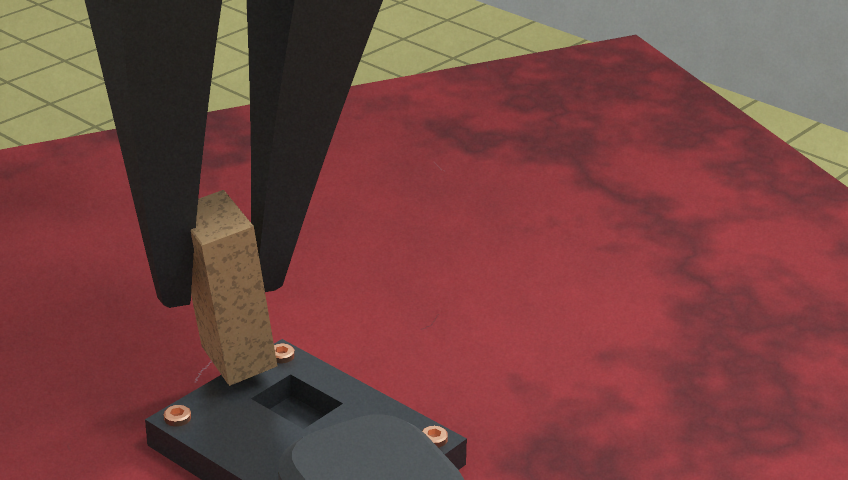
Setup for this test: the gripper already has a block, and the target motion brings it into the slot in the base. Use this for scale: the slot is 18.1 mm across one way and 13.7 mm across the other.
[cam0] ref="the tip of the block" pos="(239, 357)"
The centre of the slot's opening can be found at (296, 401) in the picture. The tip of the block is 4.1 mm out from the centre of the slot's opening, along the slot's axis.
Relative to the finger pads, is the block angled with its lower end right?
yes
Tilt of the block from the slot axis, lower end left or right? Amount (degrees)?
right, 5.7°
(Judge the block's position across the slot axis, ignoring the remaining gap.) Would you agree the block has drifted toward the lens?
No
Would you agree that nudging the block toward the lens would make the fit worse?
No
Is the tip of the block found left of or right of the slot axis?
left
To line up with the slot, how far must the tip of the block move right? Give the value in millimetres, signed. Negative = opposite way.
+14
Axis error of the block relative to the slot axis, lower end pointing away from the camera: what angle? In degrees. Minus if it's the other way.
+5.8
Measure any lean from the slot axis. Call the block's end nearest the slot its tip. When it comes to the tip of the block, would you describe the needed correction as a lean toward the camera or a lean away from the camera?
Toward
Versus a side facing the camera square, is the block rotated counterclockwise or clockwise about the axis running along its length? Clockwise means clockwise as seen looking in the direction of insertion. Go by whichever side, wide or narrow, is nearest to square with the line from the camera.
counterclockwise
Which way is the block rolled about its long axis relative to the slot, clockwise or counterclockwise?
clockwise
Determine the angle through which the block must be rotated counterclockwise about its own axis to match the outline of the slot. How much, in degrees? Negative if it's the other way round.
+20.3
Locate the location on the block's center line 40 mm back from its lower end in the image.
(215, 229)
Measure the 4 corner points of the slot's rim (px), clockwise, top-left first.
(250, 398), (290, 374), (343, 403), (303, 429)
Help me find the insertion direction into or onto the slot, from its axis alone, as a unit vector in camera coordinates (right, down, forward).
[-0.01, 0.86, 0.51]
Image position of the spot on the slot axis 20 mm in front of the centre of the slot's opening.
(294, 333)
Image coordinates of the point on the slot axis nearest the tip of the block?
(296, 387)
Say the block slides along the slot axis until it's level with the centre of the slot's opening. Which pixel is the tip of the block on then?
(240, 370)
